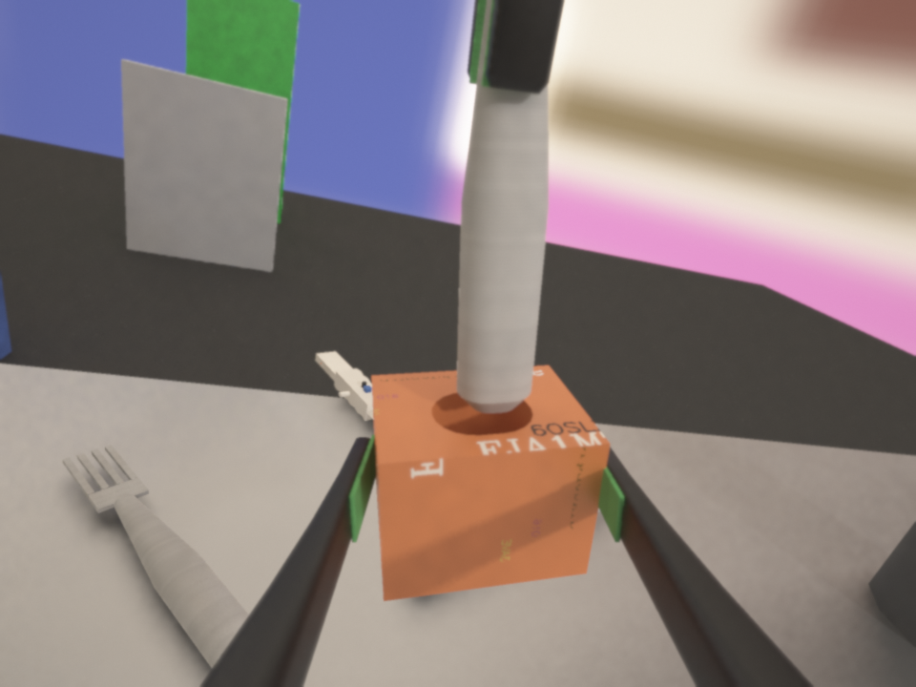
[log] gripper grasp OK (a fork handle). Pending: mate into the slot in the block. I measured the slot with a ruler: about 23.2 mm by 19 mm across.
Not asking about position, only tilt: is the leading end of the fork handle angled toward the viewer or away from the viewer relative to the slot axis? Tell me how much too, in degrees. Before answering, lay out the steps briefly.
Leading end at (492, 404)
50 mm back along its center line: (506, 174)
If it were straight, that would be at (508, 174)
The difference has a component of 0.1 px toward the viewer
At about 0.51 px/mm, that's 0.1 / 0.51 = 0.2 mm
Its rear end leans asin(0.2 / 50) = 0° that way
Answer: 0 degrees
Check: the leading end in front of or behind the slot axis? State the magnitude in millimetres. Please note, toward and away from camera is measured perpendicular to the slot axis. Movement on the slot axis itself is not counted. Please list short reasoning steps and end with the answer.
Leading end at (492, 404), slot at (482, 411)
Gap along the axis ≈ 1.6 mm
Pushed straight in, it lands at (492, 410)
Its miss has a component of 1.7 px away from the viewer
Scale that way ≈ 2.27 px/mm
Offset = 1.7 / 2.27 = 0.7 mm
Answer: behind, 0.7 mm
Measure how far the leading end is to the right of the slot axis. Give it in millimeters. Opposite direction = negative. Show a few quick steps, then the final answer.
Leading end at (492, 404), slot at (482, 411)
Gap along the axis ≈ 1.6 mm
Pushed straight in, it lands at (492, 410)
Its miss has a component of 10.1 px to the right
Scale that way ≈ 4.37 px/mm
Offset = 10.1 / 4.37 = 2.3 mm
Answer: 2.3
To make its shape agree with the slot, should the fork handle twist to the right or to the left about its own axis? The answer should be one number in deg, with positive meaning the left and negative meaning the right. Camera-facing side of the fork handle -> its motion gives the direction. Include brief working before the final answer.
Across its leading end, its midline runs from (471, 405) to (513, 402)
Matched to the slot, that would run from (471, 405) to (513, 402)
So it's rolled about 0°
Answer: 0
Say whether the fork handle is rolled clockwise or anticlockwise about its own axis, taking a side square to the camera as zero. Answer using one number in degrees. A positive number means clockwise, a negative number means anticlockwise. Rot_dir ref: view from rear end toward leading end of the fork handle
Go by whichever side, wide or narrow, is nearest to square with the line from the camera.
-16
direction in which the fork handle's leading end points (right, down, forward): [-0.02, 0.91, 0.41]
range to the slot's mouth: 11.7 cm
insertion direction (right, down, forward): [-0.03, 0.91, 0.41]
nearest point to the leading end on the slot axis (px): (482, 405)
